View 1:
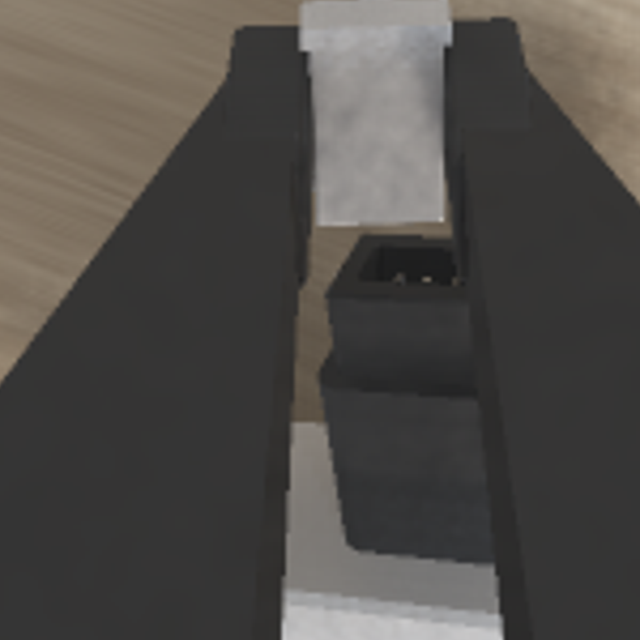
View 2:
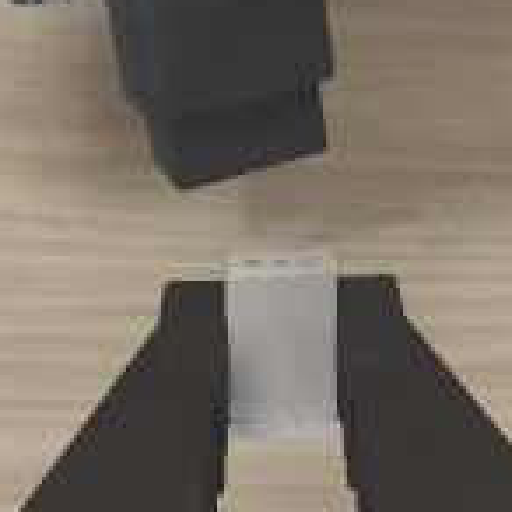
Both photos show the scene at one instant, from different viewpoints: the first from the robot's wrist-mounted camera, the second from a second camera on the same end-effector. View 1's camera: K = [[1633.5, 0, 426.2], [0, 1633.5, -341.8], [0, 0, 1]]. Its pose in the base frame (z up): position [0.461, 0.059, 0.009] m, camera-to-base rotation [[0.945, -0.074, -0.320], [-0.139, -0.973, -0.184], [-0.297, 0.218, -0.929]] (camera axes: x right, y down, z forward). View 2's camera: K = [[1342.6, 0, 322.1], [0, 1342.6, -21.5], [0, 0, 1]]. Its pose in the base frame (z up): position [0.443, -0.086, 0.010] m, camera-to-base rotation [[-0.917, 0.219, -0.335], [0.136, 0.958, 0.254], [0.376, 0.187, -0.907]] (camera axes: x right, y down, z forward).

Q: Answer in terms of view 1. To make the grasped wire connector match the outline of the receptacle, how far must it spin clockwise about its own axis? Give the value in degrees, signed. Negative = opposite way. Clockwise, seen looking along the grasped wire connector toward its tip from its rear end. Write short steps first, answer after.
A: Across its tip, its midline runs from (316, 212) to (444, 207)
Matched to the receptacle, that would run from (320, 200) to (442, 219)
So it's rolled about 20° counterclockwise
=> 20
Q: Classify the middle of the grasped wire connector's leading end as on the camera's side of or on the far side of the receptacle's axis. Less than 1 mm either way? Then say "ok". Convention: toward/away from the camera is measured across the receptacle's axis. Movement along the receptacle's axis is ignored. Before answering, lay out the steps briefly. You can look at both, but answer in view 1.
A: View 1: tip at (380, 209), receptacle at (425, 265)
View 2: tip at (280, 261), receptacle at (240, 156)
Let g be the gap along the axis, d the offset away from view 1's camera, and s the offset to the right in view 1
s ≈ -3.4 mm
In view 1 it looks 5.5 mm out along the axis: 0.86 g + 0.51 d + 0.01 s = 5.5
In view 2 it looks 12.1 mm out along the axis: 0.93 g - 0.37 d - 0.05 s = 12.1
Solving: g = 10.3 mm, d = -6.5 mm
=> camera's side
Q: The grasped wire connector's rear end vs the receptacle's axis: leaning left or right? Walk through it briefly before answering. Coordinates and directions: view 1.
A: Tip at (380, 209)
10 mm back along its center line: (378, 111)
If it were straight, that would be at (365, 111)
The difference has a component of 12.8 px right
At about 10.87 px/mm, that's 12.8 / 10.87 = 1.2 mm
Its rear end leans asin(1.2 / 10) = 7° that way, so its tip points left
=> right
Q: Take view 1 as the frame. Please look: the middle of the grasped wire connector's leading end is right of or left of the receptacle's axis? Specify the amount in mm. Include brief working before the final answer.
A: Tip at (380, 209), receptacle at (425, 265)
Gap along the axis ≈ 10.3 mm
Pushed straight in, it lands at (396, 308)
Its miss has a component of 35.1 px left
Scale that way ≈ 10.37 px/mm
Offset = 35.1 / 10.37 = 3.4 mm
=> left, 3.4 mm
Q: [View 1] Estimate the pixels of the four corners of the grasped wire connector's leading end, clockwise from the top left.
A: (317, 196), (443, 191), (446, 223), (315, 228)
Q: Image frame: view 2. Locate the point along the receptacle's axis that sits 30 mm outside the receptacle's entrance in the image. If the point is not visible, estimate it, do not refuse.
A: (278, 389)
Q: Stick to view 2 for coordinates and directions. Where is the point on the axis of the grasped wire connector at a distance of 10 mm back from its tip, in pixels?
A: (282, 344)
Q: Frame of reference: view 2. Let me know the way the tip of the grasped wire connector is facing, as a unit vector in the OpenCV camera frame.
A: [-0.02, -0.98, -0.22]
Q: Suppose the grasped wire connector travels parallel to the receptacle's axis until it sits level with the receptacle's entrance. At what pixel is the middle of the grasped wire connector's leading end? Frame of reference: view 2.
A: (266, 176)
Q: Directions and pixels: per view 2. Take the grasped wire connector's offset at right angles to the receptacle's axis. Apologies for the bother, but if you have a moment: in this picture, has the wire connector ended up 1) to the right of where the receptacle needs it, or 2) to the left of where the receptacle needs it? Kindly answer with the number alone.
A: 1
